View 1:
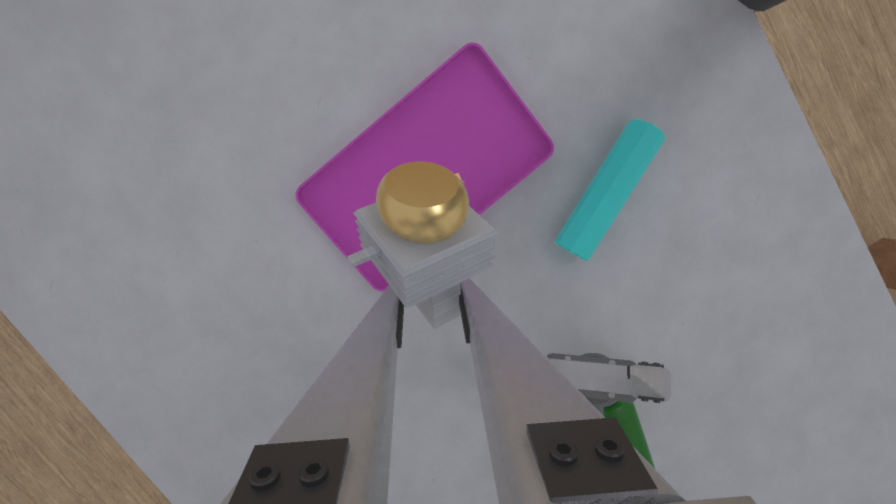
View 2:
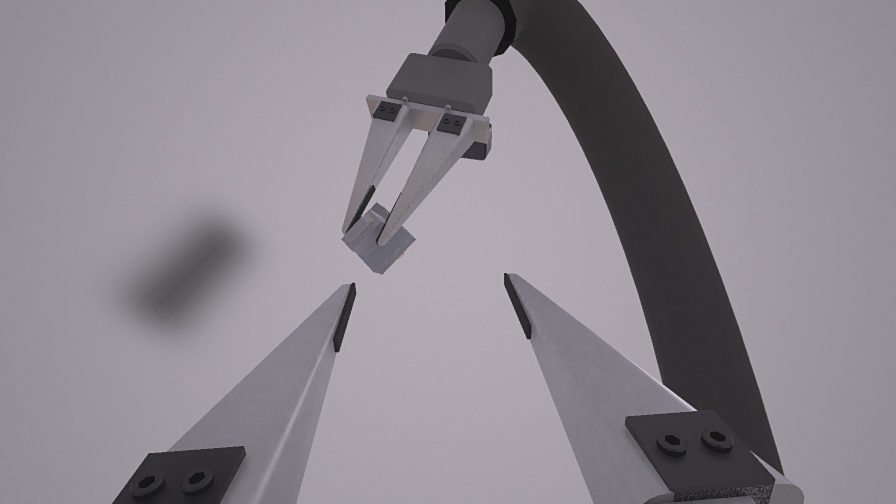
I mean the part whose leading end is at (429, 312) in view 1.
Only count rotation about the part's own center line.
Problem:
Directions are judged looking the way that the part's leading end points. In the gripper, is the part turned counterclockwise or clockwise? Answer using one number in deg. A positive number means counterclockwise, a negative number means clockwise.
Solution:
28
